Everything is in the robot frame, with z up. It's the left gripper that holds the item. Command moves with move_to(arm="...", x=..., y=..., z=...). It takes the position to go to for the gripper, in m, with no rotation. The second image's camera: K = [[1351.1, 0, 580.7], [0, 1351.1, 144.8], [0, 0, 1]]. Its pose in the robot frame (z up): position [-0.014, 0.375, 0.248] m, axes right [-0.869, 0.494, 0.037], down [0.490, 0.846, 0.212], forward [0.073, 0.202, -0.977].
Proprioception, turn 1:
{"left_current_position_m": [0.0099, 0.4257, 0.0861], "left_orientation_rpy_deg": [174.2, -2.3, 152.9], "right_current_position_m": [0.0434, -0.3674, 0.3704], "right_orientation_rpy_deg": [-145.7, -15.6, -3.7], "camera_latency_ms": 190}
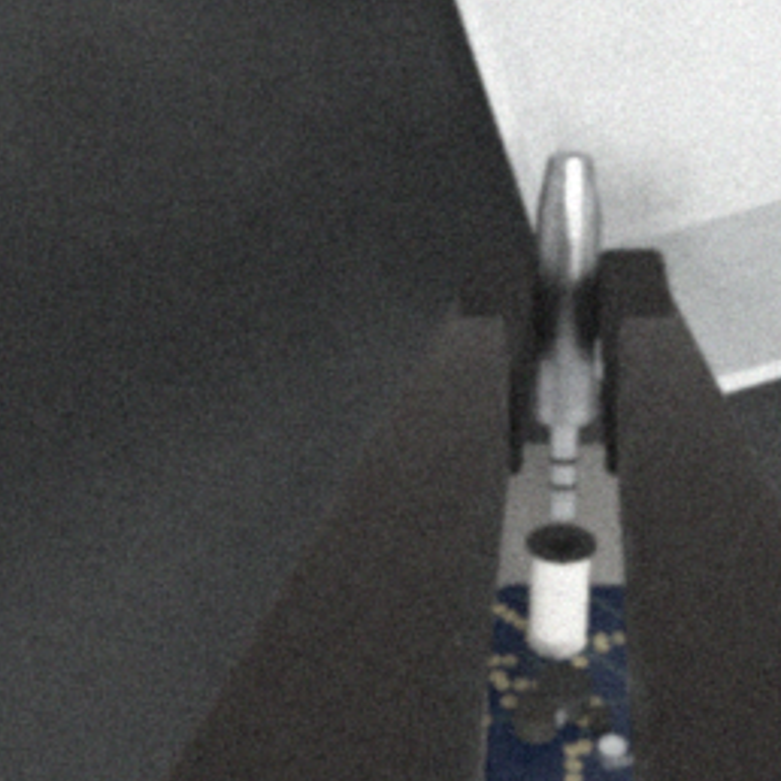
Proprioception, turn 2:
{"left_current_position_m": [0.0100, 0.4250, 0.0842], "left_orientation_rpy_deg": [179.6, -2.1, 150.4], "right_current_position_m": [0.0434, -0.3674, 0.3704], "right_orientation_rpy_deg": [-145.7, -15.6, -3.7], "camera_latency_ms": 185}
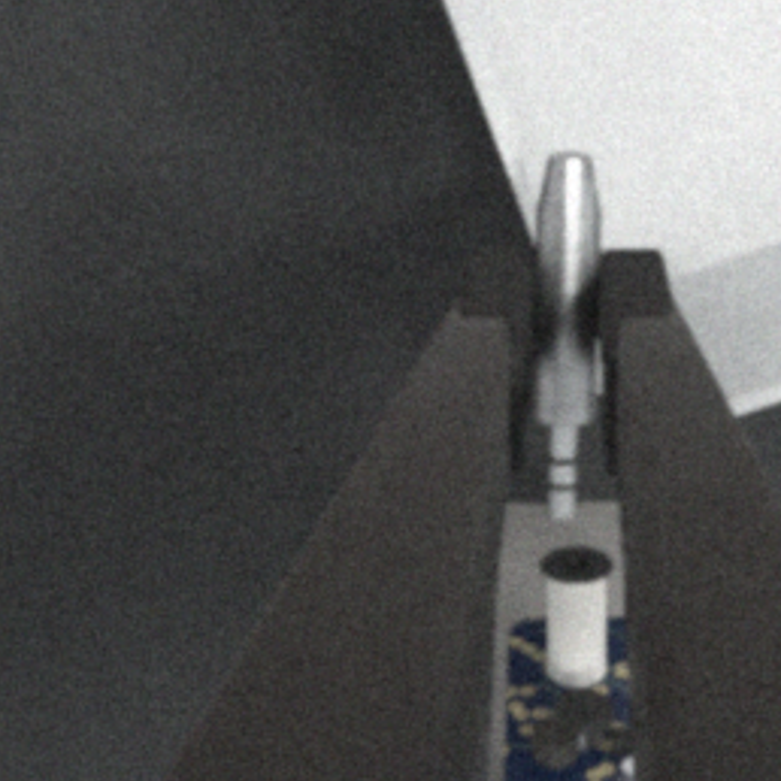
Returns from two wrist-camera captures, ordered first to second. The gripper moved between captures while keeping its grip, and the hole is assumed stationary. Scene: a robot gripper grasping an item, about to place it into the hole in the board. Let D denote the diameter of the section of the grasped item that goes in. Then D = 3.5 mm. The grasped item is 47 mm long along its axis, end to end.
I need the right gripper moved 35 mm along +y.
move_to(arm="right", x=0.0434, y=-0.3324, z=0.3704)
